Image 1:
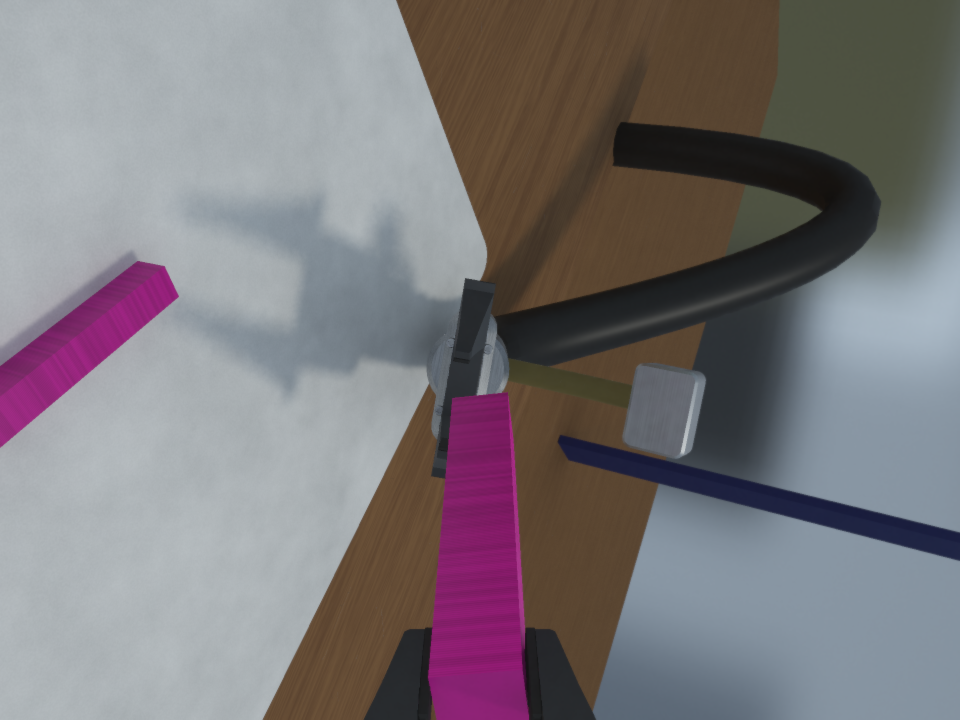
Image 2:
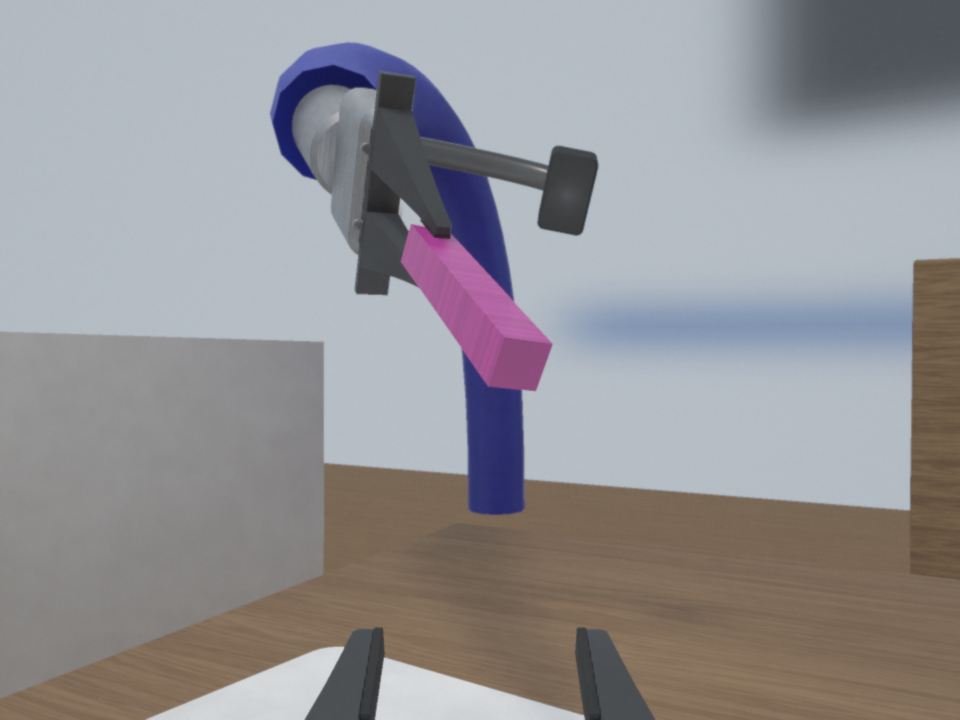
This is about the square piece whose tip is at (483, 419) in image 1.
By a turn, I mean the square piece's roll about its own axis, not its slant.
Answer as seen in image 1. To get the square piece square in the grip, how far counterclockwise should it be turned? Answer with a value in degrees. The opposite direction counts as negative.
-7.0
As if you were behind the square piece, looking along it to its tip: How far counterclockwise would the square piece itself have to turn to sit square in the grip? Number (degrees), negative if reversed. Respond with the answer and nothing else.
-7.0
